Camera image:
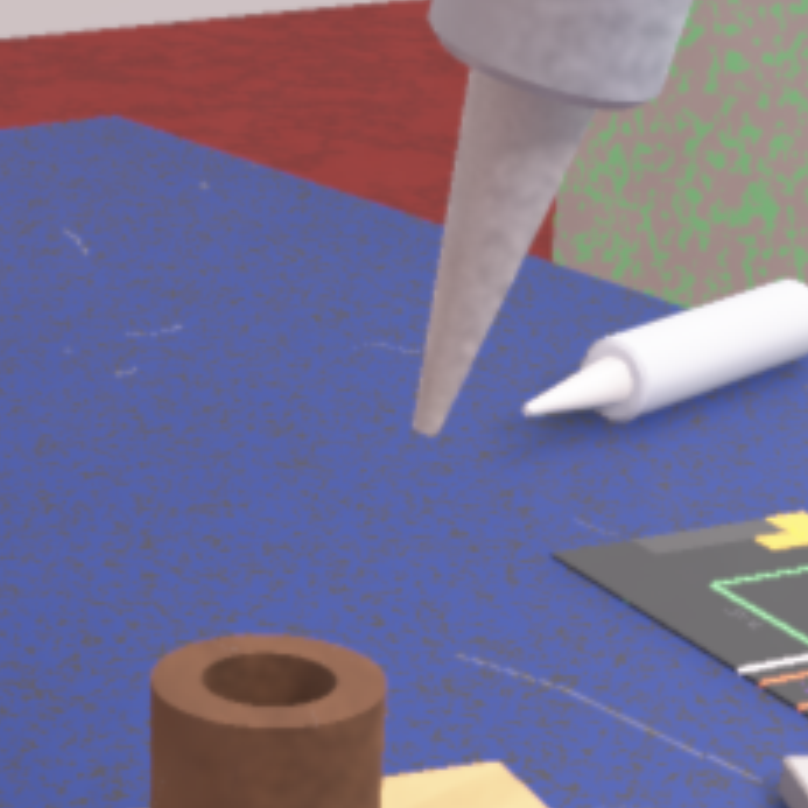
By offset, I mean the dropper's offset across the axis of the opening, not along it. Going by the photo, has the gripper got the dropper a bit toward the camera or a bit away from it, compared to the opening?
A bit toward the camera, 3.7 mm.
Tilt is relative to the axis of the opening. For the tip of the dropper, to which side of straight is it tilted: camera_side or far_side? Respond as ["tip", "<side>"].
["tip", "far_side"]
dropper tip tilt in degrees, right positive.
-13
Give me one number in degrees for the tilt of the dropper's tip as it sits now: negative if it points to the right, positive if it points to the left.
+13°
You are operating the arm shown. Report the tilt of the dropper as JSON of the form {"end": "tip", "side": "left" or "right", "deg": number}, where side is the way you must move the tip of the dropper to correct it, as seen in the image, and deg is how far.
{"end": "tip", "side": "right", "deg": 13}
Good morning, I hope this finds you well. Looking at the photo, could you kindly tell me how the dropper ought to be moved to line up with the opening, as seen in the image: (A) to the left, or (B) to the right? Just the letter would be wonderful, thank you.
A
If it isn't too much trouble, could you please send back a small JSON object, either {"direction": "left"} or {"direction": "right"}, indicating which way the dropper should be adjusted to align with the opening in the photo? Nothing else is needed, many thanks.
{"direction": "left"}
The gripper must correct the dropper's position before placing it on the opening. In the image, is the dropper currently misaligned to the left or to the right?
To the right
